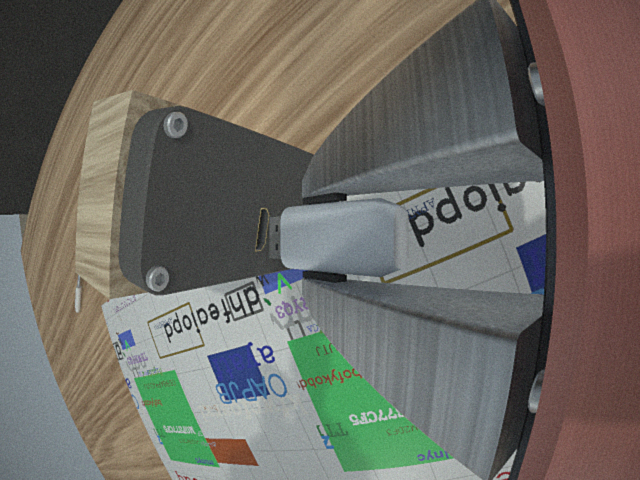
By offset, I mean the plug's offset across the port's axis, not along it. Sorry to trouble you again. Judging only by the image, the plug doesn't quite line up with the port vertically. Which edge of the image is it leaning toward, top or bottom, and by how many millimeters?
Bottom, 1.7 mm

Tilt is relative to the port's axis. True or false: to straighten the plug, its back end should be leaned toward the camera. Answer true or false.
false

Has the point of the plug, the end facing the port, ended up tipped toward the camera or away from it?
Away from it

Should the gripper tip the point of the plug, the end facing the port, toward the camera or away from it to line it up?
Toward the camera

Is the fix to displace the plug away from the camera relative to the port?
No

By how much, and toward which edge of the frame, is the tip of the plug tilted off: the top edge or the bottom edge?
8° toward the bottom edge

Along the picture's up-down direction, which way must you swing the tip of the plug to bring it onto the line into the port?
Upward
